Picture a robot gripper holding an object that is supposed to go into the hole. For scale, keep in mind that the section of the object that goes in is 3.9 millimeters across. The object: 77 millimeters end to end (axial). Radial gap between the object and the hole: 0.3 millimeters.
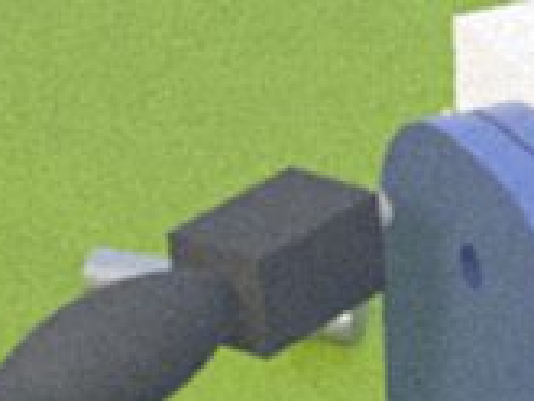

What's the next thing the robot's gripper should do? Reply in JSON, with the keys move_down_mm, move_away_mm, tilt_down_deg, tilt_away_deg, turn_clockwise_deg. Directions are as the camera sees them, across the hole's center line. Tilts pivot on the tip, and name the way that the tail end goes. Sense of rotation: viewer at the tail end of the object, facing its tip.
{"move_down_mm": 7.2, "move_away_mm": -4.5, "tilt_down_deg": -12, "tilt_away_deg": 22, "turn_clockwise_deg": 0}
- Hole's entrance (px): (471,267)
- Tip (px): (374,207)
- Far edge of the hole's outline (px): (461,269)
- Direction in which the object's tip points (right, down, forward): [0.52, -0.47, 0.71]
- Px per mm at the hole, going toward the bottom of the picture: 11.3
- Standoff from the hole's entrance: 5.7 mm
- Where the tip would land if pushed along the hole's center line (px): (431,194)
